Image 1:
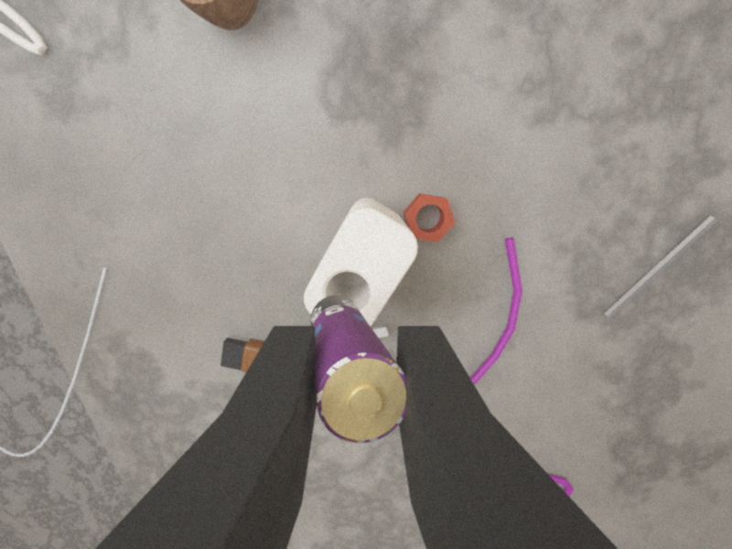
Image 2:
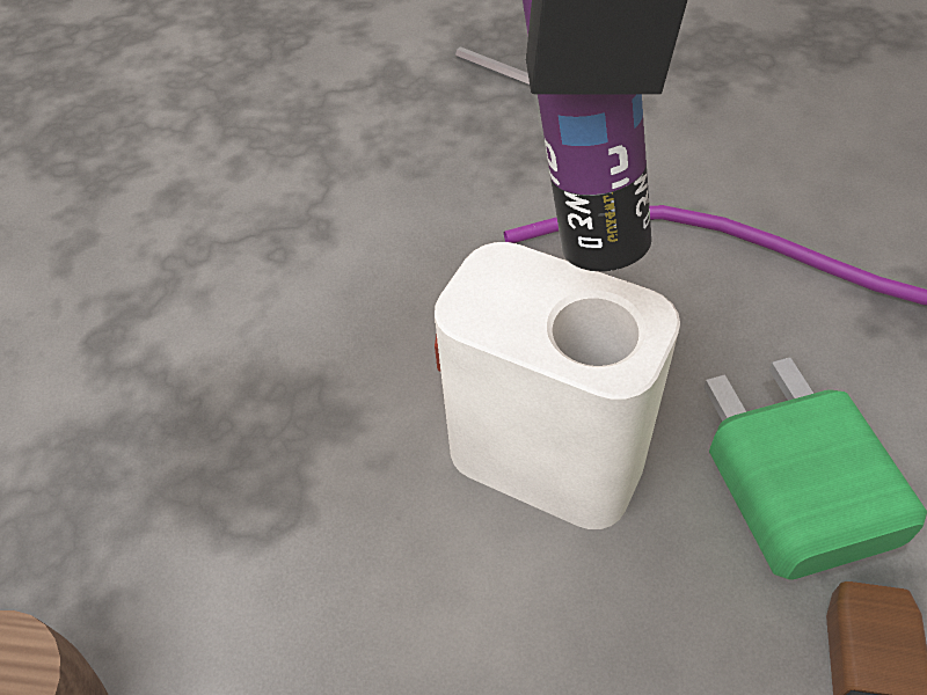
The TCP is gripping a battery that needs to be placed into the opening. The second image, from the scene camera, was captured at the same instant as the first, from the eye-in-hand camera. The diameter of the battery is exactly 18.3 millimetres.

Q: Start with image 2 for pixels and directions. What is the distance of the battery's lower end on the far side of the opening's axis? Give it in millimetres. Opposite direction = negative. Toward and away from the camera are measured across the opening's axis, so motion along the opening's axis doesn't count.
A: -3.0
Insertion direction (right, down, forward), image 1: [0.03, -0.27, 0.96]
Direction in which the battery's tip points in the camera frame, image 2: [0.20, 0.71, 0.67]
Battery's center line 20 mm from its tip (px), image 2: [596, 161]
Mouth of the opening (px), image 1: [347, 293]

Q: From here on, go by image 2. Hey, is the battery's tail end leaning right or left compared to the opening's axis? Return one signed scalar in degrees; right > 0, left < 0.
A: -11

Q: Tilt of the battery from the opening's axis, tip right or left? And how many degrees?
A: 11 degrees right
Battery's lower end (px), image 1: [335, 319]
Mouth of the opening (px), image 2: [595, 327]
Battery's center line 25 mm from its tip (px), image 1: [342, 338]
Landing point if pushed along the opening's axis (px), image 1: [341, 292]

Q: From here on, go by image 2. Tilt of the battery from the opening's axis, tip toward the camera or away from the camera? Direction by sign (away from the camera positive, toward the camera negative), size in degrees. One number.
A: -8

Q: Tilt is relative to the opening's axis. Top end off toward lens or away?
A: away
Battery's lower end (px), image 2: [606, 244]
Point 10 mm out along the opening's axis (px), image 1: [346, 301]
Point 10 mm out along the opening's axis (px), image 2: [599, 300]
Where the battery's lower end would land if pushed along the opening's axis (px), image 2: [594, 337]
